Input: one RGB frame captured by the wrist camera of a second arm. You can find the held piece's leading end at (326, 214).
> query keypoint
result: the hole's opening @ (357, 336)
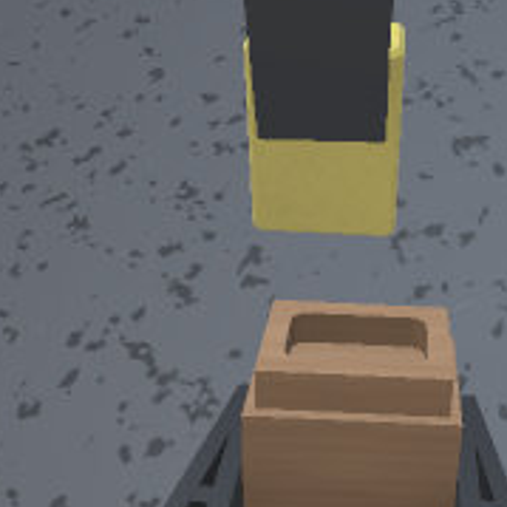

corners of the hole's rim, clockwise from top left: (292, 312), (426, 318), (428, 364), (282, 357)
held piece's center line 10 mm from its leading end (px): (327, 147)
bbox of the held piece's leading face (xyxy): [257, 194, 391, 236]
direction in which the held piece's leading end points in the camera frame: [-0.05, 0.86, 0.51]
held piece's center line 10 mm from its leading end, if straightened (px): (328, 142)
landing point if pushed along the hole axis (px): (324, 334)
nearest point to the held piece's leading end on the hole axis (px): (362, 217)
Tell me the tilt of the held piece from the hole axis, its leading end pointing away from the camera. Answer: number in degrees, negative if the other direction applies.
8
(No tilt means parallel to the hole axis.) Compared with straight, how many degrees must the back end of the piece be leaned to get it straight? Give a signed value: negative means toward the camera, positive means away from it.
+8°
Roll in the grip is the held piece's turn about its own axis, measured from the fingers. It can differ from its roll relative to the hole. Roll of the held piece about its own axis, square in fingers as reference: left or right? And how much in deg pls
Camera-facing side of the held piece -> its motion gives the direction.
0°
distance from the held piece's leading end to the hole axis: 4.7 mm
